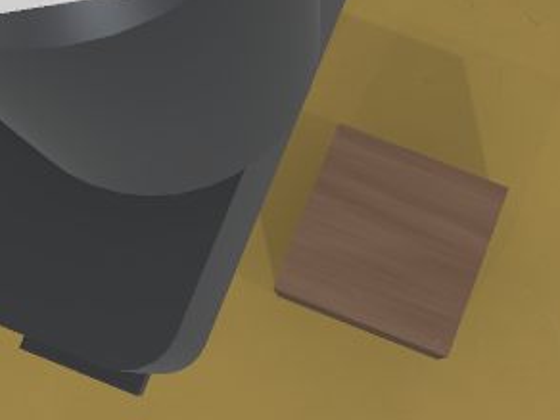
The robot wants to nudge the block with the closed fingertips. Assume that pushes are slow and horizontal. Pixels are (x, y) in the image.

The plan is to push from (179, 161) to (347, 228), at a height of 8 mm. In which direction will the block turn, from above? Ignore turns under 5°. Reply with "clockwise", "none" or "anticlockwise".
none
